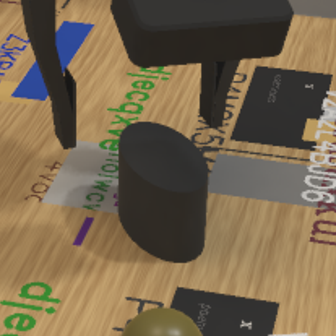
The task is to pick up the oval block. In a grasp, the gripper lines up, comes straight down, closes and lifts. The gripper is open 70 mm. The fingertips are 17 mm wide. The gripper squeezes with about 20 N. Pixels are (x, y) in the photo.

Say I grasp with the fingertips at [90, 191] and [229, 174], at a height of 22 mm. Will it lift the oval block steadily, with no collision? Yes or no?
Yes
